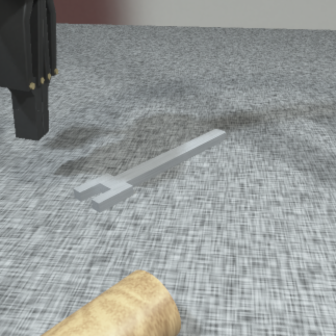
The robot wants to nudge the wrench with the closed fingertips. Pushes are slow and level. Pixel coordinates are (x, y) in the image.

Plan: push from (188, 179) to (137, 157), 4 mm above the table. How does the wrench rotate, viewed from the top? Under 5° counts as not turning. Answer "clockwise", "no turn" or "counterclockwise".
clockwise
